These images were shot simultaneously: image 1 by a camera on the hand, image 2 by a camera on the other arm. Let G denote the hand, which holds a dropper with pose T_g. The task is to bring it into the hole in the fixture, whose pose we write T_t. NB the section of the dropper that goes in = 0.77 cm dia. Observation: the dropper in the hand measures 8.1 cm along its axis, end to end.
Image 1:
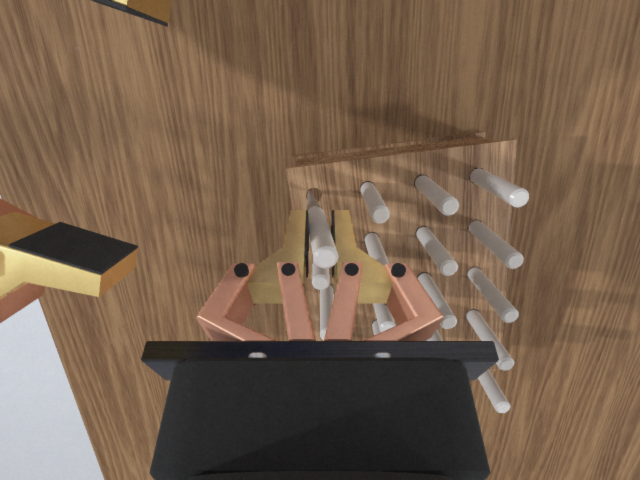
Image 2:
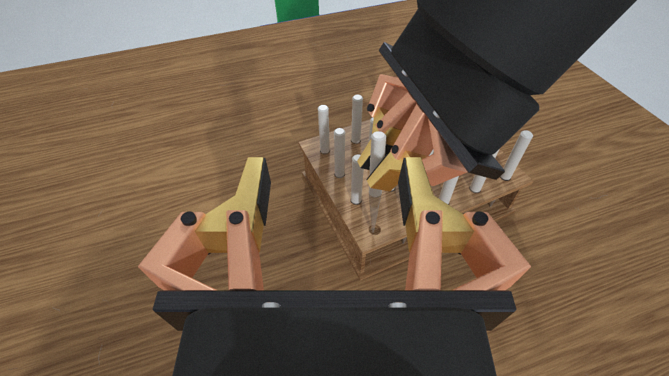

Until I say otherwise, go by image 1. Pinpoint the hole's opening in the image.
(314, 195)

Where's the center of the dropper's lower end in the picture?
(309, 192)

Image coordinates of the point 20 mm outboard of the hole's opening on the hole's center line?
(313, 206)

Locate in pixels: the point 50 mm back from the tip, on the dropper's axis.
(317, 224)

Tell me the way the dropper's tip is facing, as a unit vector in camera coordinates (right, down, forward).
[-0.09, -0.38, 0.92]

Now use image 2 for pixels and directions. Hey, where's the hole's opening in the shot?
(374, 229)

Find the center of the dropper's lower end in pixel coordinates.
(372, 231)

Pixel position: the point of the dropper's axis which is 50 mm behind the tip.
(376, 178)

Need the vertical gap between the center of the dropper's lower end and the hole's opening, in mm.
2.1 mm

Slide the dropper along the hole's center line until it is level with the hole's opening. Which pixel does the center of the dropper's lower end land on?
(372, 233)

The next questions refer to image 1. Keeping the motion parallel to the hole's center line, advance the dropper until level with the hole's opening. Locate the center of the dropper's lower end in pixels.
(309, 191)

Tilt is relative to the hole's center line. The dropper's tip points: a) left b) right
a

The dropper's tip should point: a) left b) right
b

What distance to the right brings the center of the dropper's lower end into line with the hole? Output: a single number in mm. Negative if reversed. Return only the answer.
2.3

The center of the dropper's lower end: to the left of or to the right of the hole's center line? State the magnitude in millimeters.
left, 2.3 mm

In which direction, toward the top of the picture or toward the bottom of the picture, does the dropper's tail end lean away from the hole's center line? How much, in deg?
0 degrees
